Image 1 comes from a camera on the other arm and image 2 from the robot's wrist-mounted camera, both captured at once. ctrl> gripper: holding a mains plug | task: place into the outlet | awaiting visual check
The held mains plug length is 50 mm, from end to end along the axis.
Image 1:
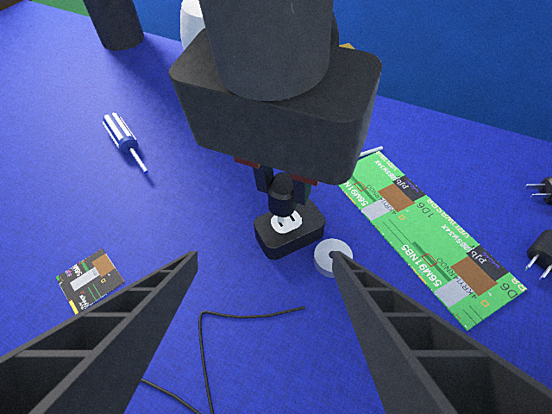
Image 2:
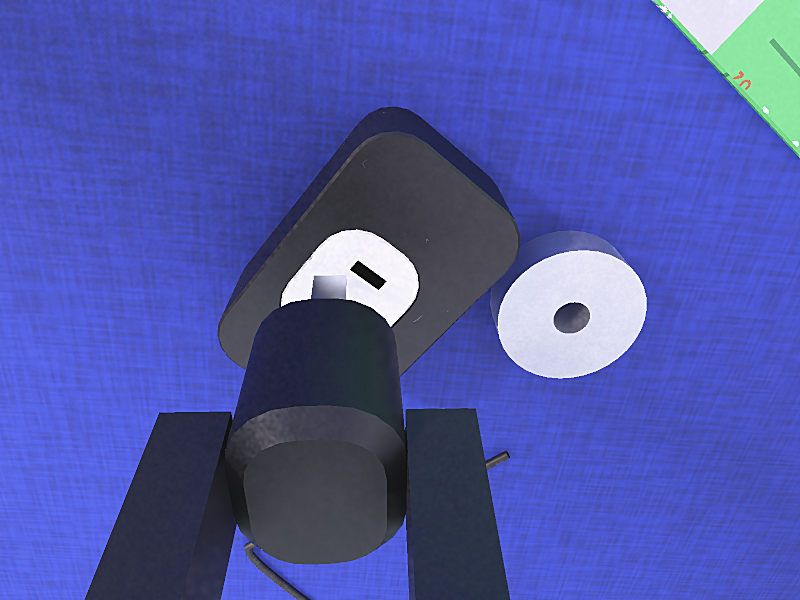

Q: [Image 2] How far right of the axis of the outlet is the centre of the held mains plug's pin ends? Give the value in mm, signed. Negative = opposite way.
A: -3.2
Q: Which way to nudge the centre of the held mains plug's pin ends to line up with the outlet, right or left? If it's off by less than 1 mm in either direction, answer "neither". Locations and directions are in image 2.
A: Right
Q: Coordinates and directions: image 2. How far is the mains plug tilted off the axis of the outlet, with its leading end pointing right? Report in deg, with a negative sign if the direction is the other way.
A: -2
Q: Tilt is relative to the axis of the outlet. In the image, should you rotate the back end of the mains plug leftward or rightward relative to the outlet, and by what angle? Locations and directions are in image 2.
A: Leftward, 2°
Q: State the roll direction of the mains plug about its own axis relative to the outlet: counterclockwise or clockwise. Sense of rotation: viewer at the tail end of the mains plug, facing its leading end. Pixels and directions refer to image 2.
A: Counterclockwise
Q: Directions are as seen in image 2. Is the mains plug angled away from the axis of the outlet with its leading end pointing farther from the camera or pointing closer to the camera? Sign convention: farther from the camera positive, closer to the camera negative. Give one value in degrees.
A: -1
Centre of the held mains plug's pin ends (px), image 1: [283, 216]
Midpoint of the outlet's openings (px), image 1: [286, 220]
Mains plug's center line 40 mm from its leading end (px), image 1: [283, 190]
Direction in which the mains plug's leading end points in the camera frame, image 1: [0.01, 0.57, 0.82]
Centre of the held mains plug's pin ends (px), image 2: [332, 305]
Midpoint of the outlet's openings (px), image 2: [349, 296]
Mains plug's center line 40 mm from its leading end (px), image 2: [321, 451]
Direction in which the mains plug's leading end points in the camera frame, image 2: [-0.06, -0.51, 0.86]
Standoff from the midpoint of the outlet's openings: 4.5 mm
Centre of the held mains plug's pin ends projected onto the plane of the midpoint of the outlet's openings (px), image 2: [333, 294]
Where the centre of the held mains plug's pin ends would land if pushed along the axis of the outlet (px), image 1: [283, 219]
